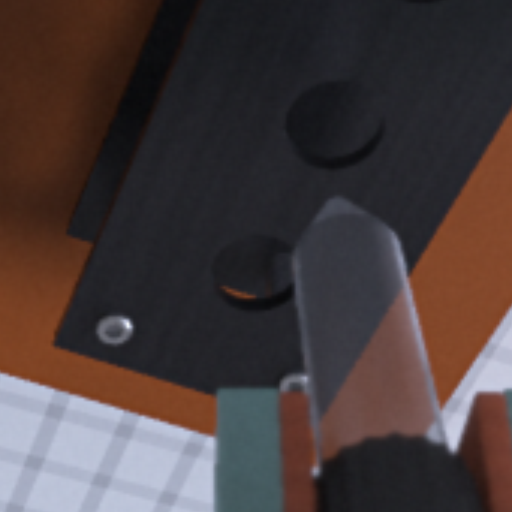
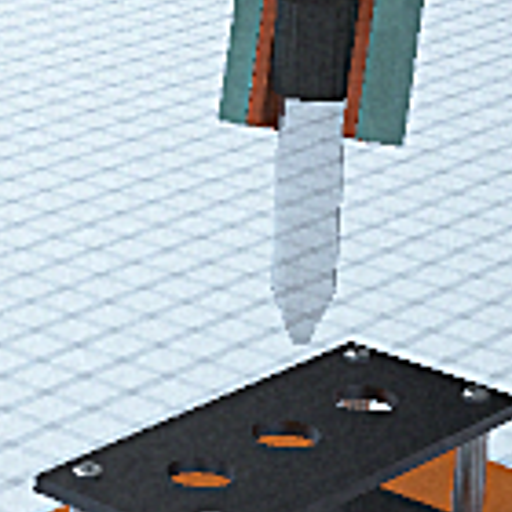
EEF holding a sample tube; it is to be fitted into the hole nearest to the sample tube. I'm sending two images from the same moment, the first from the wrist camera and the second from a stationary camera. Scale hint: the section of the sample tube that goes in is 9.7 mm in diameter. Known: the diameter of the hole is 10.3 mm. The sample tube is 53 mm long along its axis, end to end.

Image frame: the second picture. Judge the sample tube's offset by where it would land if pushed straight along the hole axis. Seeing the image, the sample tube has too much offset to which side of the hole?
The right
